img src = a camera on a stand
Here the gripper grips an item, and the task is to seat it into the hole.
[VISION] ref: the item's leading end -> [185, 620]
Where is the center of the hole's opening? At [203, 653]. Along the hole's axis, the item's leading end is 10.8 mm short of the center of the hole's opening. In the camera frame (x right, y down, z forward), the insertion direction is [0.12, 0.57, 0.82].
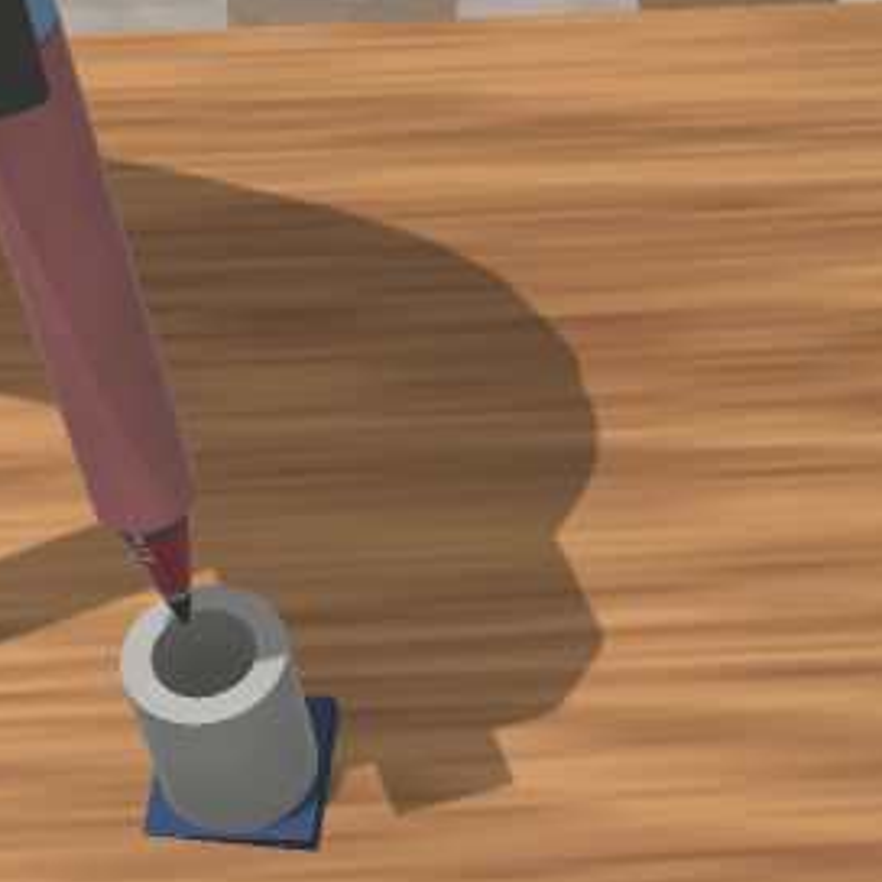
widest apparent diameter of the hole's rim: 108 px
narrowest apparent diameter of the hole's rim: 86 px
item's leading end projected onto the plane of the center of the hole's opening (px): [196, 656]
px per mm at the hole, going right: 5.8
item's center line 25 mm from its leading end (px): [152, 518]
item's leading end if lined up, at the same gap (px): [192, 617]
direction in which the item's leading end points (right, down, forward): [0.15, 0.65, 0.74]
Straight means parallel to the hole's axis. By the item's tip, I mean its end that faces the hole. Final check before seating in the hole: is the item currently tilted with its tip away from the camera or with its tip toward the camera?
It is tilted with its tip 6.7° toward the camera.
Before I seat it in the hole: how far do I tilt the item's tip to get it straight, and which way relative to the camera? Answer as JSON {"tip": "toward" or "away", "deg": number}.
{"tip": "away", "deg": 6.7}
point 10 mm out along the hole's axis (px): [193, 619]
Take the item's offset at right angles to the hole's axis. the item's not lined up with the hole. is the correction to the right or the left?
to the right
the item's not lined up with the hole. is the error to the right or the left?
to the left
